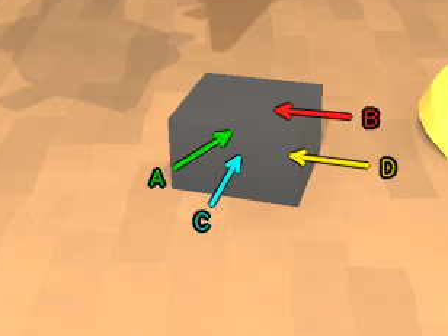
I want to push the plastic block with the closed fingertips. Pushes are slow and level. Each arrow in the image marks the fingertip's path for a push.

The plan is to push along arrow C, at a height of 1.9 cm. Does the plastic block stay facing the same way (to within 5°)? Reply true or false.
true
